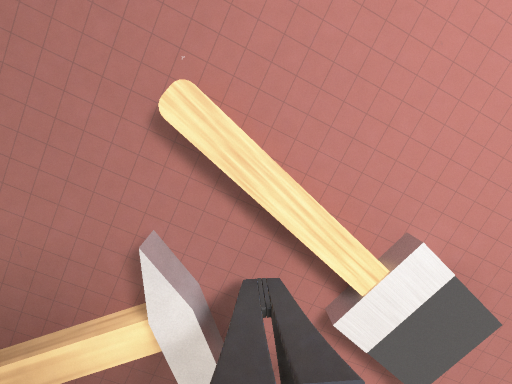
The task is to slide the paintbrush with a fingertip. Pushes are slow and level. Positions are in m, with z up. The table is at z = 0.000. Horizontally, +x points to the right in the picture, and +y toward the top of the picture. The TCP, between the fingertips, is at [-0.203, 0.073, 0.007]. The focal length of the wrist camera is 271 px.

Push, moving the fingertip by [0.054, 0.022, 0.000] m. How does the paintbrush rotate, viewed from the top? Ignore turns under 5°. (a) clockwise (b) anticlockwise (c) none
a

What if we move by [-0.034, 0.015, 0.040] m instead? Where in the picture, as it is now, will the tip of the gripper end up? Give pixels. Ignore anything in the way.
[170, 312]
